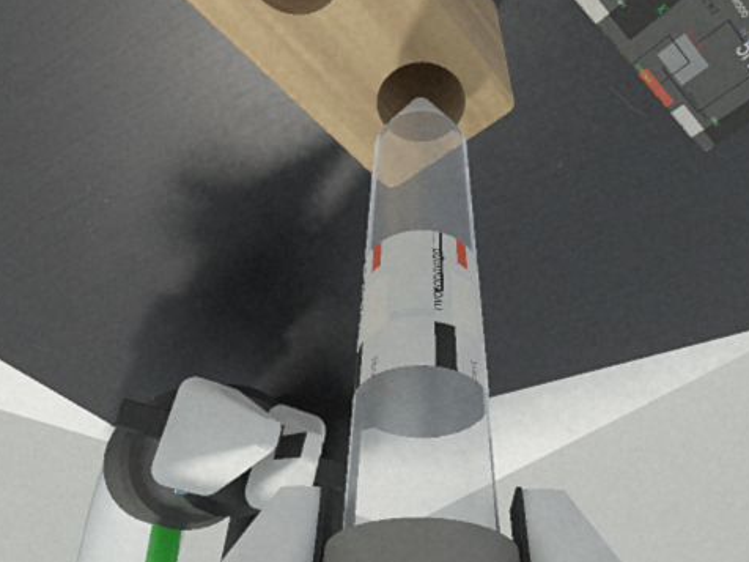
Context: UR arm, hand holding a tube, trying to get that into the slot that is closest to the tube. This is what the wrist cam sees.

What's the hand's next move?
It's lined up and straight, so slide it straight in.

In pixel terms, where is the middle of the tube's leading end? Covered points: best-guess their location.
[420, 107]

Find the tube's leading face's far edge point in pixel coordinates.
[420, 116]

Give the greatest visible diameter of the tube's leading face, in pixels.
21

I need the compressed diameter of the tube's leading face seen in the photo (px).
19

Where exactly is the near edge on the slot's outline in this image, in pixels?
[420, 61]

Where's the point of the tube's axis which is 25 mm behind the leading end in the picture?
[420, 164]

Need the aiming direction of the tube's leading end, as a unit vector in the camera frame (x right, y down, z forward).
[0.03, -0.75, 0.67]

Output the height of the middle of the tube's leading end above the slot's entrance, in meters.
0.0017

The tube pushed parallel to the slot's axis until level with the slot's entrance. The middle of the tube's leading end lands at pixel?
[420, 103]

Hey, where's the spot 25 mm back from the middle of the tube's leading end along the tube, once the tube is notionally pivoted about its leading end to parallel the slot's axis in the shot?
[420, 165]

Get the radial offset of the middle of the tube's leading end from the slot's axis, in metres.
0.0001
